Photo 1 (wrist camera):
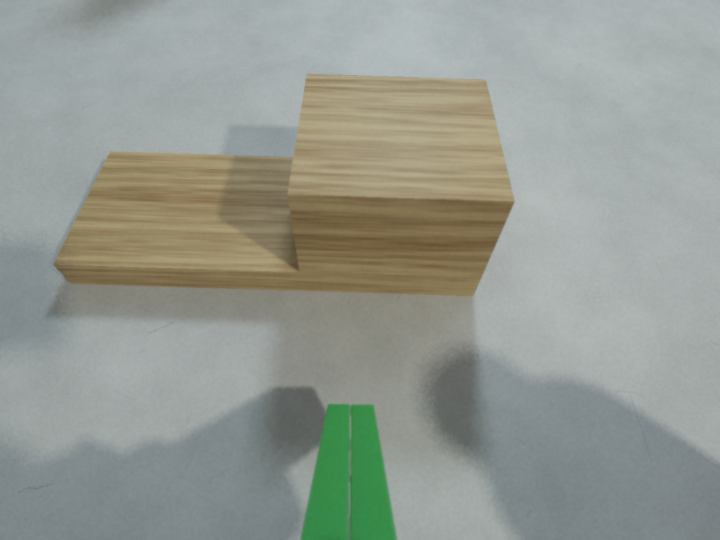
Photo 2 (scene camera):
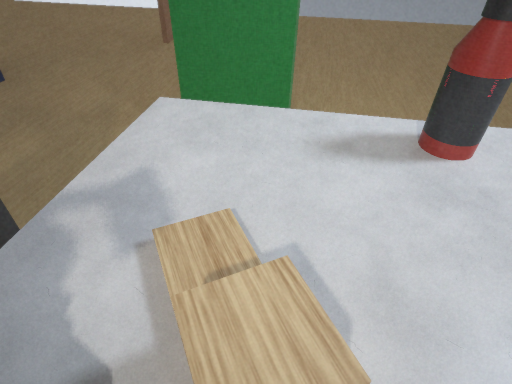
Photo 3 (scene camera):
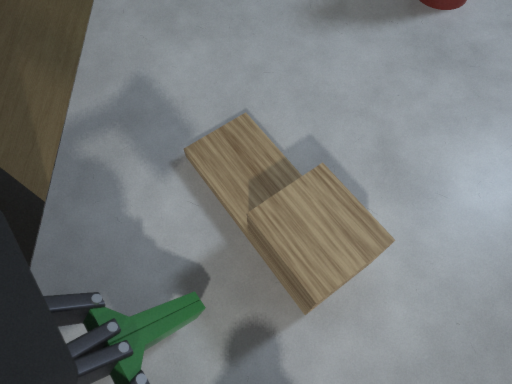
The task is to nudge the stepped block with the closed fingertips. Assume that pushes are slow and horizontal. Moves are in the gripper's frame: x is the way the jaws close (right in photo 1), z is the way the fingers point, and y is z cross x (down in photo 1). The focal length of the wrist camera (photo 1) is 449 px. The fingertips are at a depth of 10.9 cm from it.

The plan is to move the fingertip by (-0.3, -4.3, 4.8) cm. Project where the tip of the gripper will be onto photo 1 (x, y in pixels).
(344, 222)

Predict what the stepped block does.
It slides along with almost no turn.

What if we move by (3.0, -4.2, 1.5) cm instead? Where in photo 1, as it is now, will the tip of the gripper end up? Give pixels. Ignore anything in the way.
(471, 246)
